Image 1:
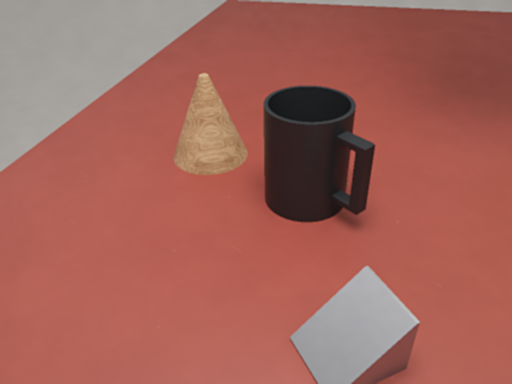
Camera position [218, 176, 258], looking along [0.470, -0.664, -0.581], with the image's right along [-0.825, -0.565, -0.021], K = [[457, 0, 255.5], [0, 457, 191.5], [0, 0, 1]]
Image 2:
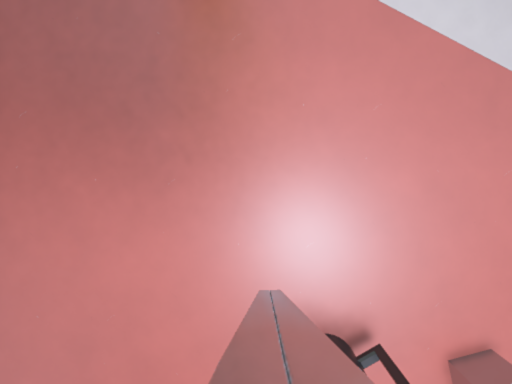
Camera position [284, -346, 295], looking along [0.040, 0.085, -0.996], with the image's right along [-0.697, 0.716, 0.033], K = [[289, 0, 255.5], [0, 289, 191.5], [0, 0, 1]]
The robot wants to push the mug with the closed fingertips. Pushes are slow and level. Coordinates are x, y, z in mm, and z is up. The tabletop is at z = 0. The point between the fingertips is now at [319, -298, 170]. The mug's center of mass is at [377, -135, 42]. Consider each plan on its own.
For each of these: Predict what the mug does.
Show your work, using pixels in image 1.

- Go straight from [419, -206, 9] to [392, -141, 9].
Center of mass: [311, 162]
Path: [307, 147] to [299, 184]
Looking along the push, its line passes 11 mm right of the center of mass.
Pushing on the right turns it counterclockwise.
Answer: It slides, and turns counterclockwise by about 25° (seen from above).

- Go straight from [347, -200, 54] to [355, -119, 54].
Center of mass: [311, 162]
Path: [374, 129] to [327, 166]
Looking along the push, its line passes 24 mm left of the center of mass.
Pushing on the left turns it clockwise.
Answer: It slides, and turns clockwise by about 30° (seen from above).
